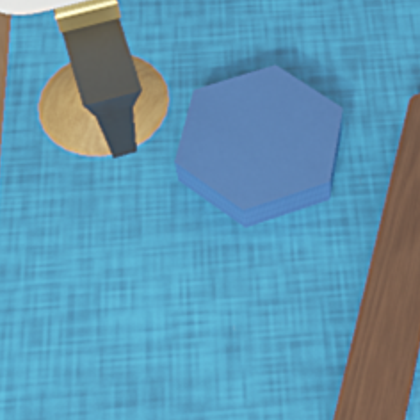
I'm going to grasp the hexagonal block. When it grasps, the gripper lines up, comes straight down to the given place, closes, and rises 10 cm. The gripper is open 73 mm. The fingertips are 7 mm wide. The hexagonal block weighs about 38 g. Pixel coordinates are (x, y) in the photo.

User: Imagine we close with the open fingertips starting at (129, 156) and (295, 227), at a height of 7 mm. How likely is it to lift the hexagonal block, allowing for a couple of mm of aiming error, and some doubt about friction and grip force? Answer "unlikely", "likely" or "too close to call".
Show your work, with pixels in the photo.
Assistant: Way in: clear.
The fingers overlap it by 6 mm from their tips.
They only catch its edge, so the first finger pushes it aside.
Answer: unlikely
